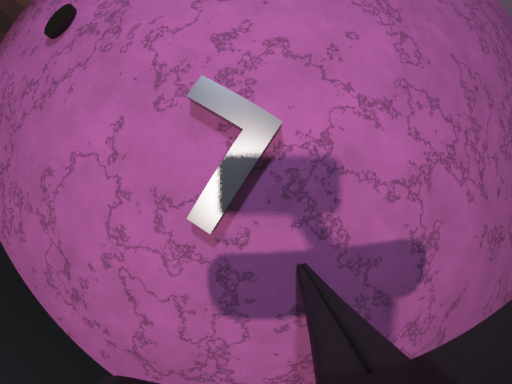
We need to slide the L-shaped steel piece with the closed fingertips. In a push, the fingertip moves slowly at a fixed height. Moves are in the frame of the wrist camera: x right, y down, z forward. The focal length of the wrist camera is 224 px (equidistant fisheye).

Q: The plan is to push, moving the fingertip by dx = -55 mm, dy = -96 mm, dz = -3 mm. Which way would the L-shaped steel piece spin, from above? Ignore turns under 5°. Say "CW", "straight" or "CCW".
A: straight

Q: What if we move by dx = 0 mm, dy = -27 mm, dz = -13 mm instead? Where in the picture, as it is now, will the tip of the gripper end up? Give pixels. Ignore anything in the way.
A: (306, 237)

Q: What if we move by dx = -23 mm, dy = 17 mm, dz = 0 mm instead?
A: (270, 289)
